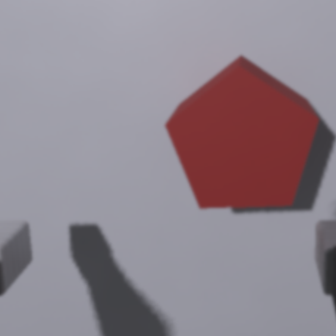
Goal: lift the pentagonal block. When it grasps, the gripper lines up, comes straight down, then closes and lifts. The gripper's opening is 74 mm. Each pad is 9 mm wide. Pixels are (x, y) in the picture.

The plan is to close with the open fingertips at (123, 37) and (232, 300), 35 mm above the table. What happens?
The fingers miss it, and close on air.
